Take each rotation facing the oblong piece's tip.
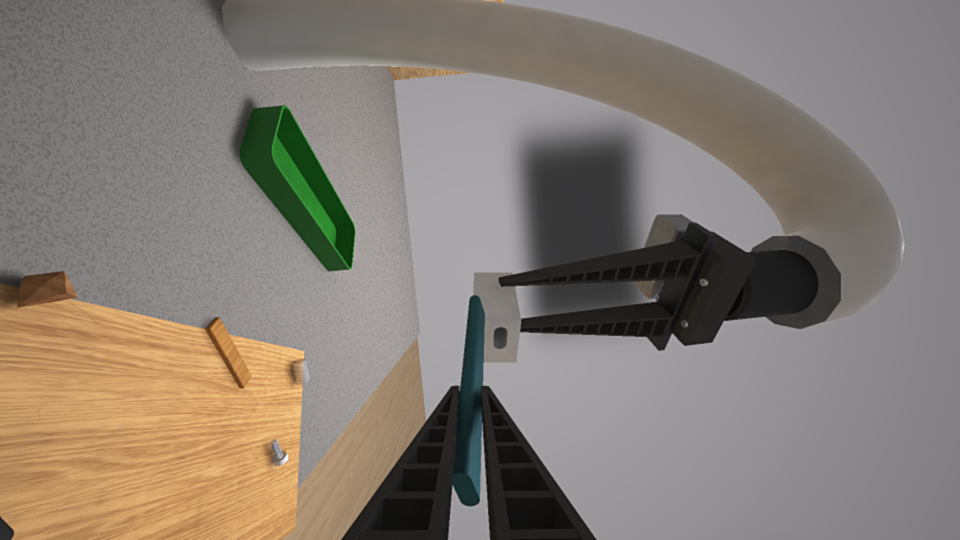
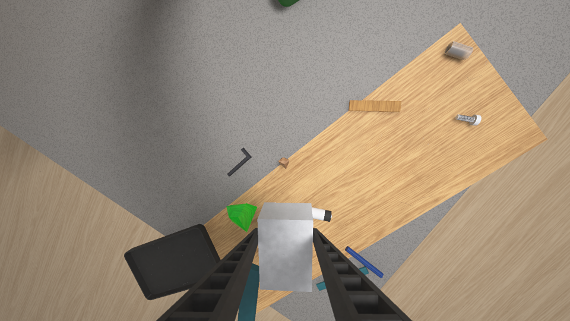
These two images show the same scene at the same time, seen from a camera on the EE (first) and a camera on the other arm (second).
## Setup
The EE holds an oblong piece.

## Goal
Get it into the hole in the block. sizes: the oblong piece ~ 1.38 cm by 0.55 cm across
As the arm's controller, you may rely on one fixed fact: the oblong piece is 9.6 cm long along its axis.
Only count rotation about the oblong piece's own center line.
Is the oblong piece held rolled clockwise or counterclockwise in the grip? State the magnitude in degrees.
clockwise, 17°
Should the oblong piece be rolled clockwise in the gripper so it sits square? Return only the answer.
no
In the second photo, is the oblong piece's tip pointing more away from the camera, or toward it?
toward
